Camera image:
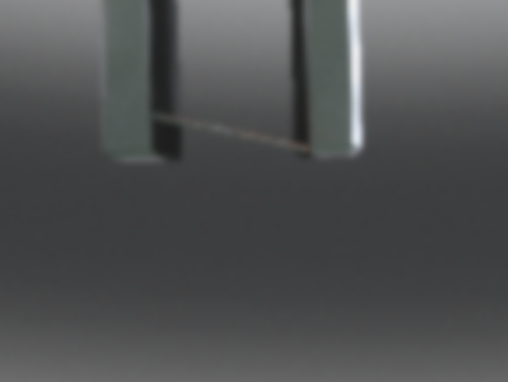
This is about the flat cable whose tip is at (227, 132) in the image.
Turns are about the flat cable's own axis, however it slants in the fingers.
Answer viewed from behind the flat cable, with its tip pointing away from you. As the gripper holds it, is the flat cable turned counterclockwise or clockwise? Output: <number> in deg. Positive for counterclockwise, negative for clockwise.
14

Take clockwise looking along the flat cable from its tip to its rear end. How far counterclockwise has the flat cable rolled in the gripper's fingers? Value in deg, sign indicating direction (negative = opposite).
-14

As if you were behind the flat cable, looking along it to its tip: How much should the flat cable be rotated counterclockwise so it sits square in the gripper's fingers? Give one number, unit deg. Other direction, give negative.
-14

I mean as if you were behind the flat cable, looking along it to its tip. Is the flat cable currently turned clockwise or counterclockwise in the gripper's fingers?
counterclockwise
